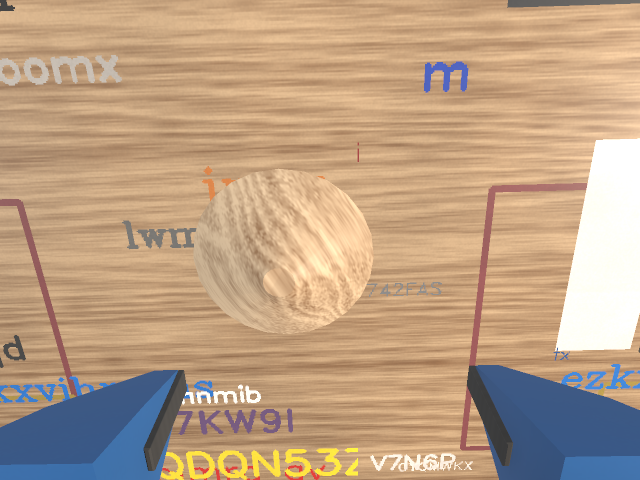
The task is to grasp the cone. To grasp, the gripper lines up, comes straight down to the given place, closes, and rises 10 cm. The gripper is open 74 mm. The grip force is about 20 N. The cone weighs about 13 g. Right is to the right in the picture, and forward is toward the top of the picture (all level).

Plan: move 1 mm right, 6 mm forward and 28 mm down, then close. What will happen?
It slips out as the fingers close.

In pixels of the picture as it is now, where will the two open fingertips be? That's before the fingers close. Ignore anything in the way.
[212, 305] and [447, 301]
